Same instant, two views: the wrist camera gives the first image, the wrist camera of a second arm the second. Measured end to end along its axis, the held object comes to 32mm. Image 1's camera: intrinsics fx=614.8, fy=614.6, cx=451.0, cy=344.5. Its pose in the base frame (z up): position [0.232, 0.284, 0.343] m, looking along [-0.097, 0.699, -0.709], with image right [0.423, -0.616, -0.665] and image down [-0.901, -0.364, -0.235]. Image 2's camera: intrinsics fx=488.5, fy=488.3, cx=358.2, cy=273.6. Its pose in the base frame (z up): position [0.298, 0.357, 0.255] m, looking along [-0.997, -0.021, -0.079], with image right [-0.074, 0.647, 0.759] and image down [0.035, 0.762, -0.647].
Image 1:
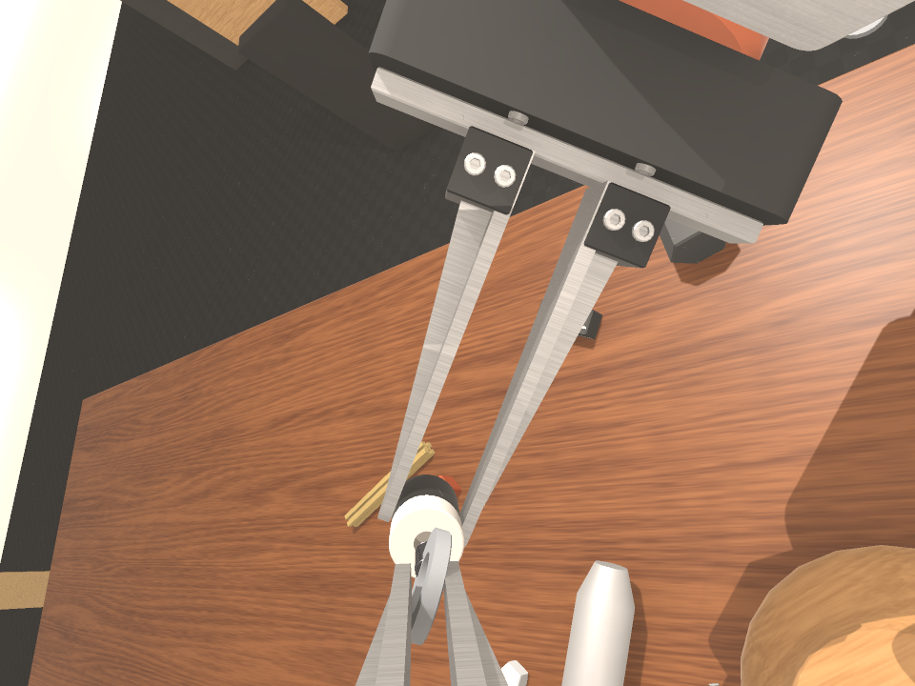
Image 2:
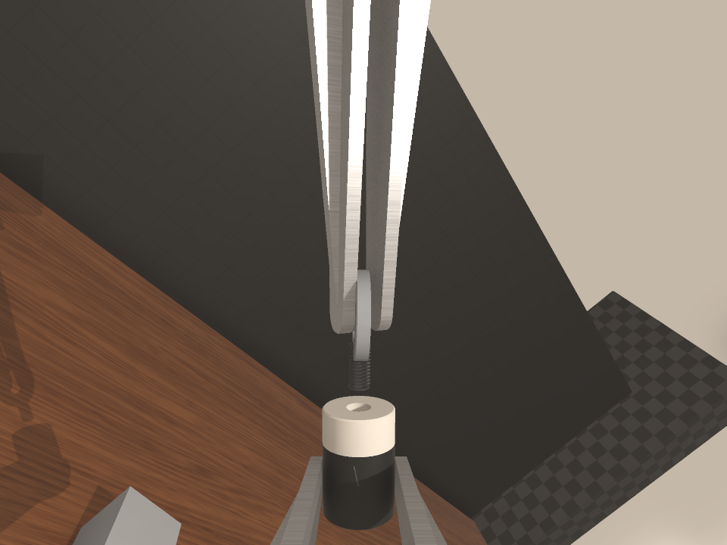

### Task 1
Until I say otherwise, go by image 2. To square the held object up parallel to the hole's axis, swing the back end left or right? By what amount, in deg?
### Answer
Left, 1°

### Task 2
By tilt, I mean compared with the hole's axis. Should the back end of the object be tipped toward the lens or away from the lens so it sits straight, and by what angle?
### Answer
Away from the lens, 4°

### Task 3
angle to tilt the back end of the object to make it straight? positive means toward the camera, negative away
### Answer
-4°
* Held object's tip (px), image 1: (426, 552)
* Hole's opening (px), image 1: (426, 544)
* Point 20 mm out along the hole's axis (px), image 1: (427, 579)
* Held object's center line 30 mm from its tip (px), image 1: (428, 604)
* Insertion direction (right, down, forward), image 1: [-0.05, -0.09, 0.99]
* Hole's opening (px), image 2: (358, 407)
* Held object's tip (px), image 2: (358, 387)
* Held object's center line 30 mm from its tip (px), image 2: (361, 277)
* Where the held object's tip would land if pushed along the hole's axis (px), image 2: (358, 407)
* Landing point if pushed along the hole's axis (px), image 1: (426, 543)
